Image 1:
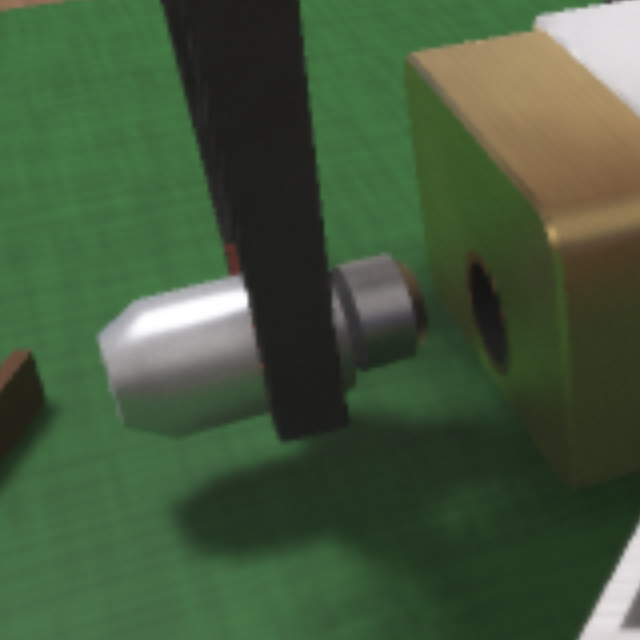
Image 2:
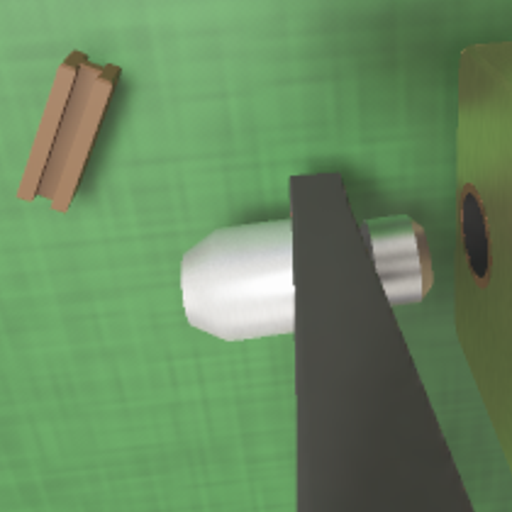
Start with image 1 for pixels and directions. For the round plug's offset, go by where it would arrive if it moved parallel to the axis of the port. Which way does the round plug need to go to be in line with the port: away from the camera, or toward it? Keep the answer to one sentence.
It needs to go away from the camera.

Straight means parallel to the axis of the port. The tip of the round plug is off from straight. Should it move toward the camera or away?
toward

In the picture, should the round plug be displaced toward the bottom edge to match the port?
Yes
